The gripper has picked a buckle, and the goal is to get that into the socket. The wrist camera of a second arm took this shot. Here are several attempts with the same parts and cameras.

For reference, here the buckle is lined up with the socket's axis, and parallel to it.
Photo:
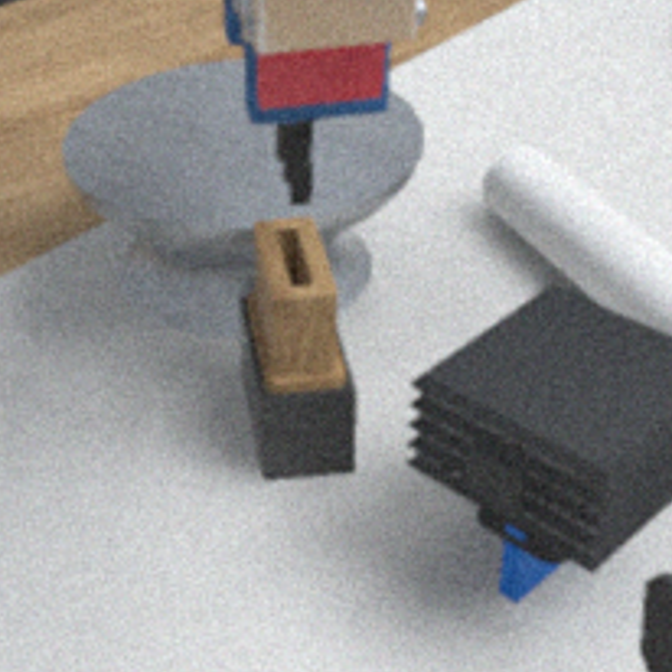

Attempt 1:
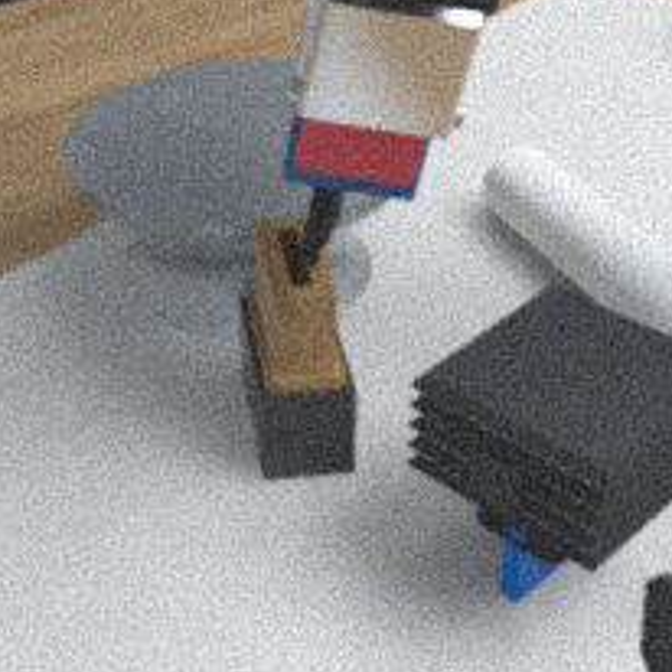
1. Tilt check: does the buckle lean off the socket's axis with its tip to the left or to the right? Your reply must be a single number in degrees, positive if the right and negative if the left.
-11
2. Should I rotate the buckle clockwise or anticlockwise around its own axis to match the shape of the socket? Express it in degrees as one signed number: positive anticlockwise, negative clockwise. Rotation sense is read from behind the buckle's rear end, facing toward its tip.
23
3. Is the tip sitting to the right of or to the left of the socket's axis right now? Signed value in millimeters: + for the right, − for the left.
5.1
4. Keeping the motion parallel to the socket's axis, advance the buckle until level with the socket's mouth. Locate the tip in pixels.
(317, 254)

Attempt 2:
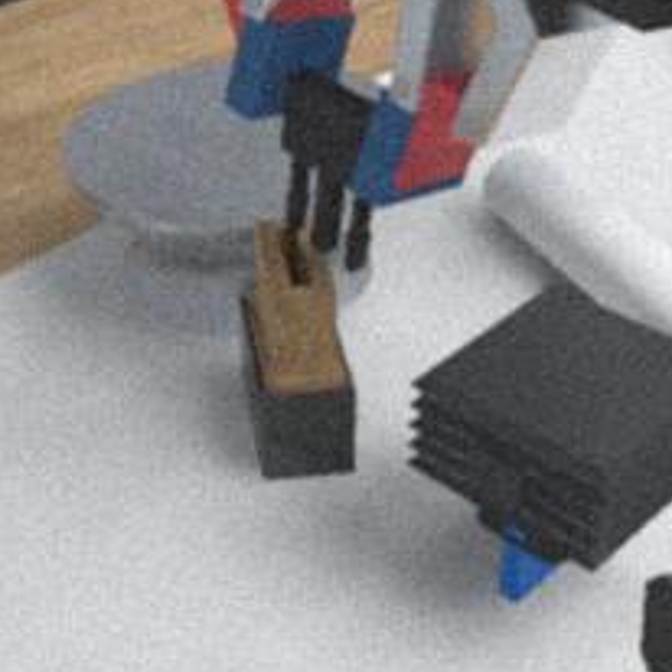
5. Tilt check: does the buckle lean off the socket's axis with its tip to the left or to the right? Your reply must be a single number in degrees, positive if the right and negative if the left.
-5
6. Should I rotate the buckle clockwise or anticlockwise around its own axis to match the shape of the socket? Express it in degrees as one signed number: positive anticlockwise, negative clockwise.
-33
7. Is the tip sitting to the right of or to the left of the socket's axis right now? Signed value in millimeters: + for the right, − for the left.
6.4
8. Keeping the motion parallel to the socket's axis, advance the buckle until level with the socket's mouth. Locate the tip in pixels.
(323, 255)

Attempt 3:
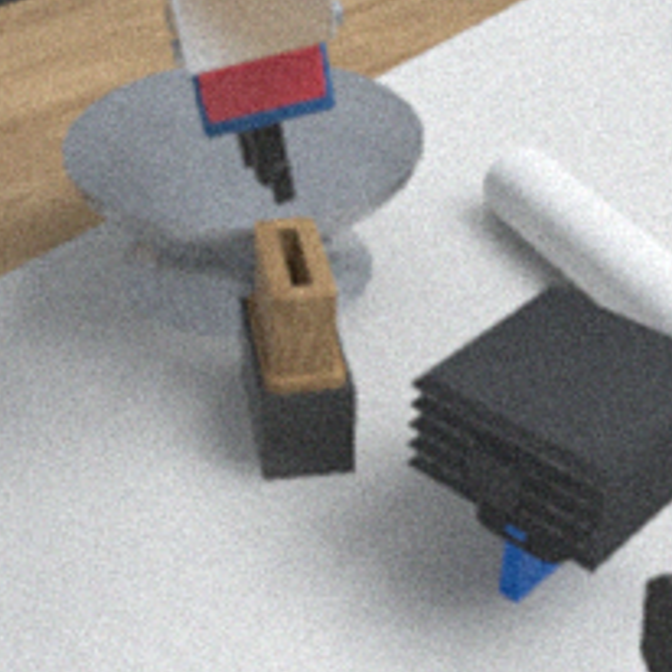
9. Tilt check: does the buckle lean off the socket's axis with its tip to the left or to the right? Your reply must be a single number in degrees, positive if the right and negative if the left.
9
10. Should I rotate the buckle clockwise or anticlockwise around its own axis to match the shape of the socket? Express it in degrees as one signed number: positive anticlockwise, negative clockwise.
-13
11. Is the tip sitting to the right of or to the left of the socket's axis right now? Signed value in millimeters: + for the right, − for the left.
-5.3
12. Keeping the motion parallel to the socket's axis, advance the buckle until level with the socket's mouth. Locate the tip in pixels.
(270, 241)

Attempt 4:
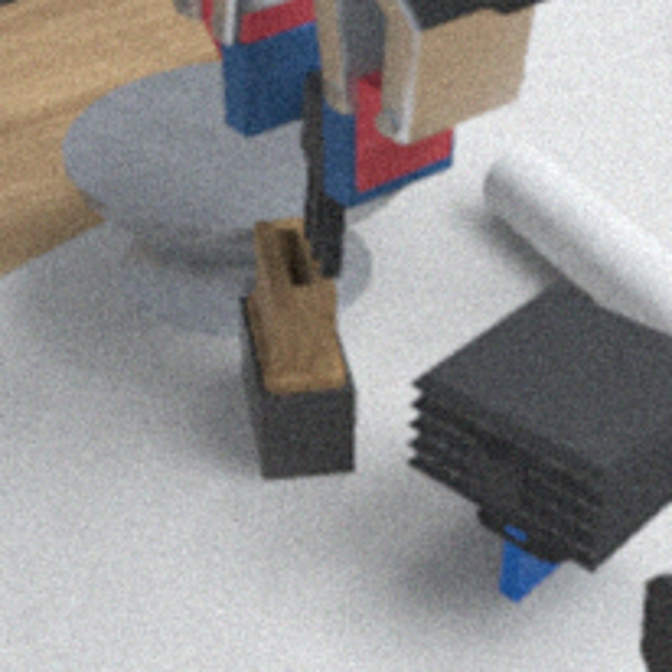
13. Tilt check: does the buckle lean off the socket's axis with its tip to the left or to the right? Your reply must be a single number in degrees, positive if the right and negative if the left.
-4
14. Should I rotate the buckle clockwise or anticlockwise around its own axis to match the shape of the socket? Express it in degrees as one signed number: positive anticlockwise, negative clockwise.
-1
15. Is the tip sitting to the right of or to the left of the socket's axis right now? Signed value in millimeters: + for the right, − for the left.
5.8
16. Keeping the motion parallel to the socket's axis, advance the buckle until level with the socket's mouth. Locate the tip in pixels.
(321, 263)

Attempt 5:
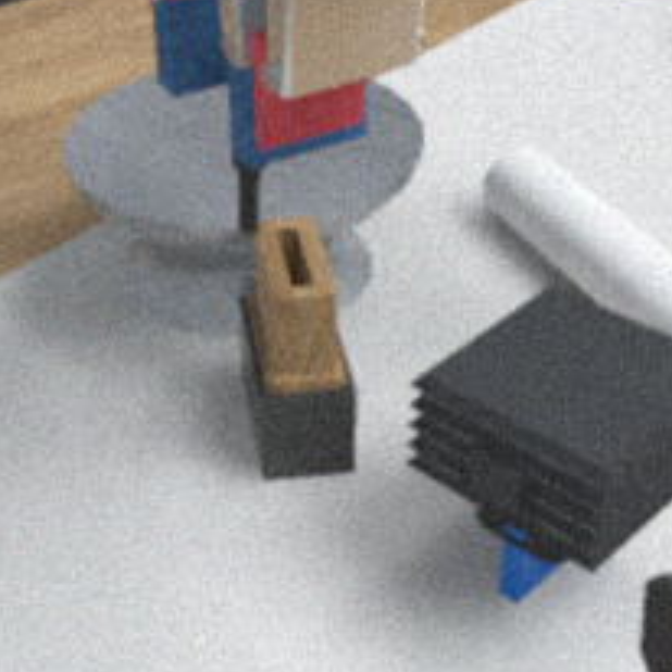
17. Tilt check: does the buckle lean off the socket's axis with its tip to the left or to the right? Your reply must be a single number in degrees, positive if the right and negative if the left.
-2
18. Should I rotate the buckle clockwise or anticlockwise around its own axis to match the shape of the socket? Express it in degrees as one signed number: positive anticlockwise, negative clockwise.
6
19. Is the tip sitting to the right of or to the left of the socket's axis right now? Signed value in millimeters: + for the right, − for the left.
-9.9
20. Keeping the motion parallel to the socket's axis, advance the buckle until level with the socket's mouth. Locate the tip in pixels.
(248, 241)

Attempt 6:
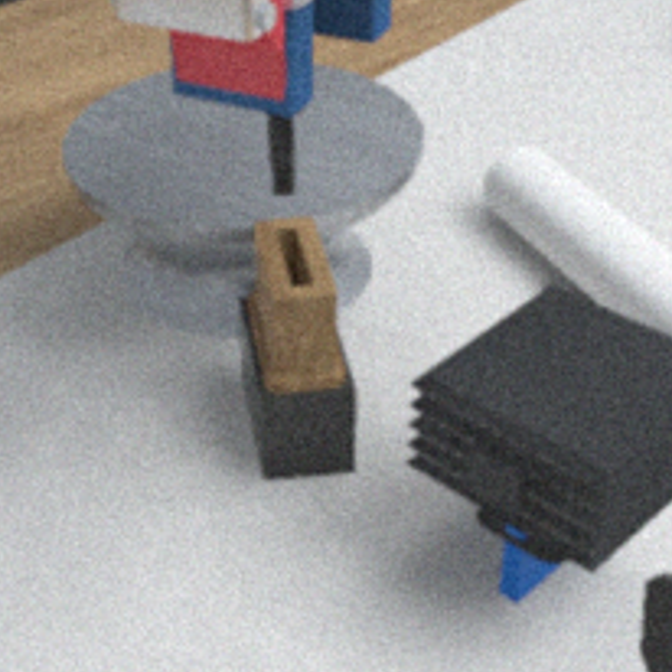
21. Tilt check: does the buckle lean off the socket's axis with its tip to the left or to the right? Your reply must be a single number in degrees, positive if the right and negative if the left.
0
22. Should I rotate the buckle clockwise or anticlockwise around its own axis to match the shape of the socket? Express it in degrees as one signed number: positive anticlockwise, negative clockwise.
5
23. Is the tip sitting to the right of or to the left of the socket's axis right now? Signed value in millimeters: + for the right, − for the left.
-2.7
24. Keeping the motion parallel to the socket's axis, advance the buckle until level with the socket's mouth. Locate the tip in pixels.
(281, 259)

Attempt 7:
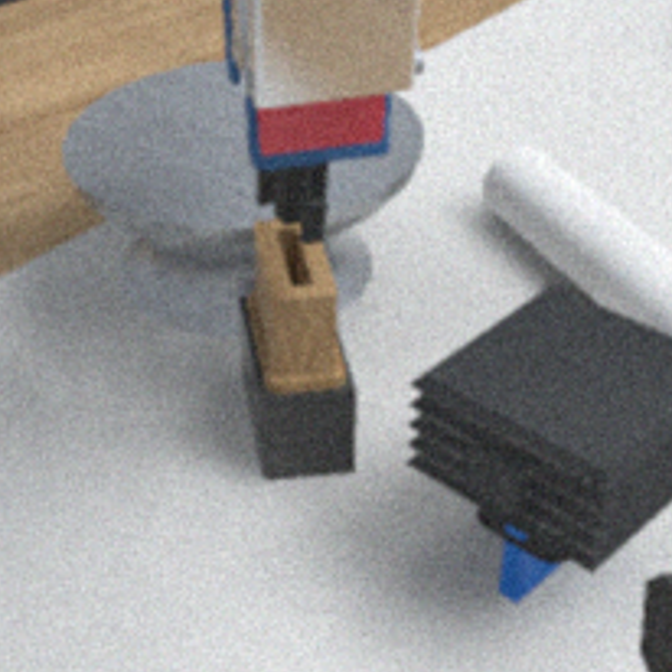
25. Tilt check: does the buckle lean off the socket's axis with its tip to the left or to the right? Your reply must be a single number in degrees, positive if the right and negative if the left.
-4
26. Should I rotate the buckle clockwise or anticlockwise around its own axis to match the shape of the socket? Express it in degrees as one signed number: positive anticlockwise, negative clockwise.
-21
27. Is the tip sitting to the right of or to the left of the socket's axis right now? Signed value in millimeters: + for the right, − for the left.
-1.2
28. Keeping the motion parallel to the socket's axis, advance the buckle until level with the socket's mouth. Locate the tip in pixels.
(289, 271)
